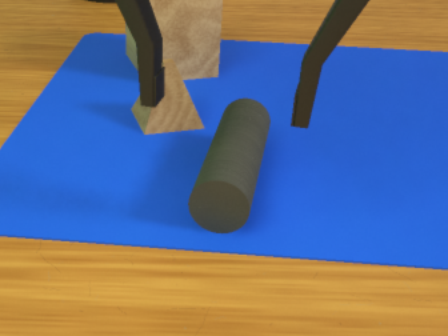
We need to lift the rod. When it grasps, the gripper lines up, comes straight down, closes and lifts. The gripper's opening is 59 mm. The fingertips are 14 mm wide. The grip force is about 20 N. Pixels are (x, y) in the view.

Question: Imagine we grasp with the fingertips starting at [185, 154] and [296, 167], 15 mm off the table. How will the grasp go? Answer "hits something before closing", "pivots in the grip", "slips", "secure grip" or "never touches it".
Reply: secure grip
